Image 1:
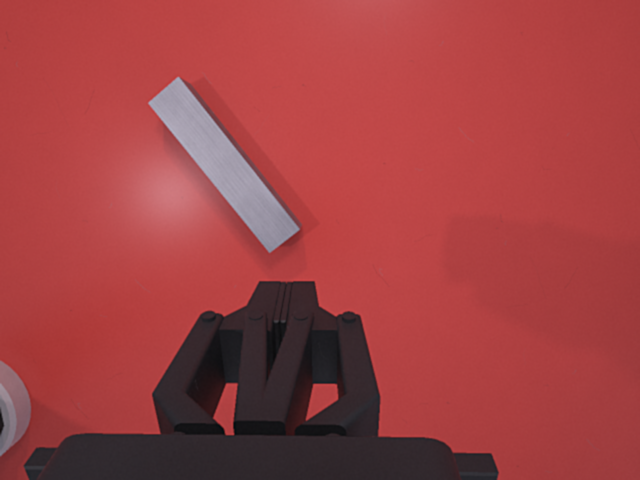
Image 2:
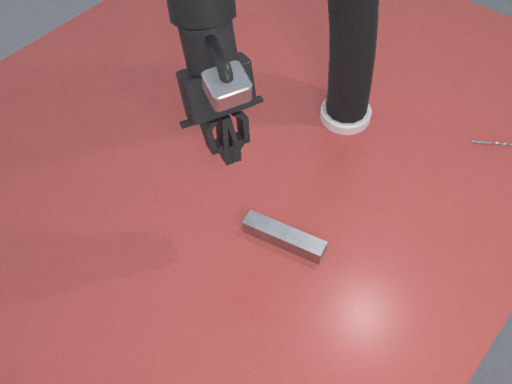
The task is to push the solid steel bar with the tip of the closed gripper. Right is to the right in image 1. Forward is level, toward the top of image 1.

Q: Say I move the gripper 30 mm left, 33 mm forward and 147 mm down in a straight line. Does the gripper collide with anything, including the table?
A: Yes
